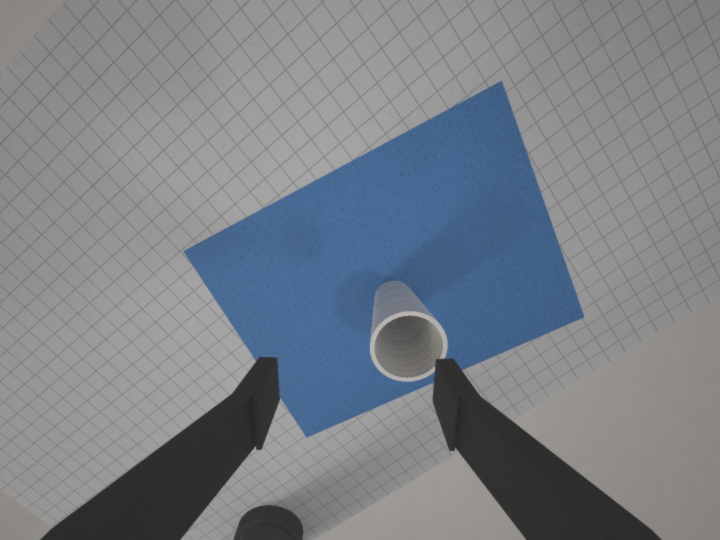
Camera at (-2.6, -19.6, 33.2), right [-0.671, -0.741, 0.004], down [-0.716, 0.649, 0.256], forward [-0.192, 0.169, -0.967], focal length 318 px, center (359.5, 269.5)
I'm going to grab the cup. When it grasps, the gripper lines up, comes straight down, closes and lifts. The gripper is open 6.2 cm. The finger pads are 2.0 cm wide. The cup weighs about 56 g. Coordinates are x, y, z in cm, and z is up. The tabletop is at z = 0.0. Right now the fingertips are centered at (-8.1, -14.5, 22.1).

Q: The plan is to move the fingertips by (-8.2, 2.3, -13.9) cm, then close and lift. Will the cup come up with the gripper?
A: No

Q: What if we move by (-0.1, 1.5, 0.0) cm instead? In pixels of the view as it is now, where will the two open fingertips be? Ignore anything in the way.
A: (255, 402) and (407, 403)

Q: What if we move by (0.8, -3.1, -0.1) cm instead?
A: (321, 314) and (483, 316)

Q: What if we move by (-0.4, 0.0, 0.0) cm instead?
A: (286, 385) and (440, 387)

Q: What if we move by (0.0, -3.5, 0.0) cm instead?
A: (342, 324) and (504, 326)
